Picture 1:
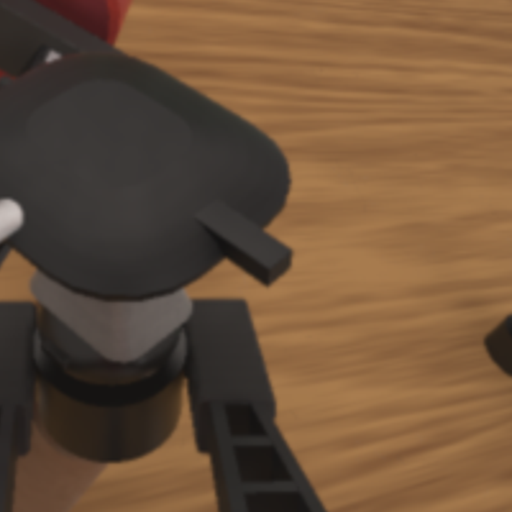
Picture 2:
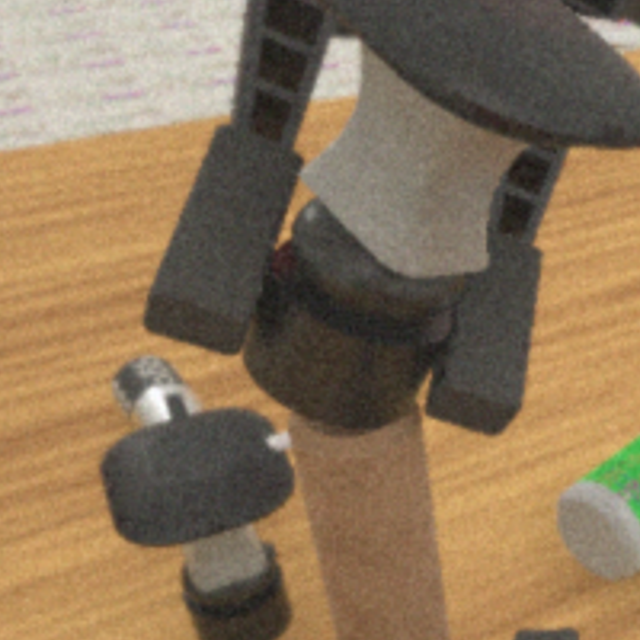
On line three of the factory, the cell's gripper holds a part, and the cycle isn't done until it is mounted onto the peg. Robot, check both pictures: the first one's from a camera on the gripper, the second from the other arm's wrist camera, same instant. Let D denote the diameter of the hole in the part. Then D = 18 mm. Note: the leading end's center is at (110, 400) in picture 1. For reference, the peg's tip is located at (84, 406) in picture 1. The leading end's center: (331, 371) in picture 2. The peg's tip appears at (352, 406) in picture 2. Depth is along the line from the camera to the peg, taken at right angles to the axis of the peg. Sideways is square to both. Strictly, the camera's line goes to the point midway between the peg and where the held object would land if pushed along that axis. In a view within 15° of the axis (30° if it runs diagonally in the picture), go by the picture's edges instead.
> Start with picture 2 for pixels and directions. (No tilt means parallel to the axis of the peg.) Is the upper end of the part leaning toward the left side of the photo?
No
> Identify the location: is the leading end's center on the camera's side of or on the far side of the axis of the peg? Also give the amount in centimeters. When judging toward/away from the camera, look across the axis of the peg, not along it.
0.17 cm to the far side
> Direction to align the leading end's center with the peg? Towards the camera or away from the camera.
towards
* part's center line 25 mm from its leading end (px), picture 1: (109, 287)
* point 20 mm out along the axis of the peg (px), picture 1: (143, 330)
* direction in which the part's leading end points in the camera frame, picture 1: [0.02, 0.79, 0.61]
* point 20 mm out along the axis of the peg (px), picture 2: (328, 270)
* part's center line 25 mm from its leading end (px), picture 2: (400, 208)
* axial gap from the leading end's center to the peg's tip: 0.47 cm
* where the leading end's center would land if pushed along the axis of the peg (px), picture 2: (337, 401)
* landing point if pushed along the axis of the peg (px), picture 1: (96, 417)
